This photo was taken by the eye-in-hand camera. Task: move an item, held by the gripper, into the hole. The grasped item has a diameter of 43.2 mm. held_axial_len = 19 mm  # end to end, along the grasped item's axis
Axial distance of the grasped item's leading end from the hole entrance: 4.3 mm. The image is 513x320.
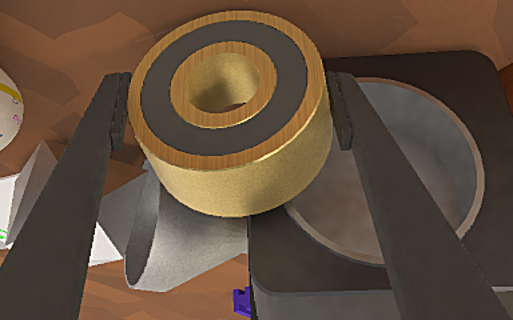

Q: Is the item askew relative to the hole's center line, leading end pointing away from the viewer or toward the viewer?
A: Toward

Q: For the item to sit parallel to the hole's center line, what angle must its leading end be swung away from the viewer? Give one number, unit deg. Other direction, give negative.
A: +3.8

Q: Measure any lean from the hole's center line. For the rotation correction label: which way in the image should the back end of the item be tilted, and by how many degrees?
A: Right, 8.0°

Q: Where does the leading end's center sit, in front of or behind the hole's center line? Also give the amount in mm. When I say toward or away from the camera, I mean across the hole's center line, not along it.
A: Behind, 3.5 mm

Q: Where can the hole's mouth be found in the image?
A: [375, 161]

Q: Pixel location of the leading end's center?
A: [239, 131]

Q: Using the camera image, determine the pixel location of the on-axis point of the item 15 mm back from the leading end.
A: [225, 92]

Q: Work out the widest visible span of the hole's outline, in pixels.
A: 201 px

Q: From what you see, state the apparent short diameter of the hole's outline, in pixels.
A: 170 px

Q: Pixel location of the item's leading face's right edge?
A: [332, 128]

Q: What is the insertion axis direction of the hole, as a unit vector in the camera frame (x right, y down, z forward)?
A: [0.11, 0.63, 0.77]

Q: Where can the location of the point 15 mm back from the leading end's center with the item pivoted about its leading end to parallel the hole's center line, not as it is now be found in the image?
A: [234, 96]

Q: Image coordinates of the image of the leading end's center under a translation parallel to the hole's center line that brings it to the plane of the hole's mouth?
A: [240, 140]
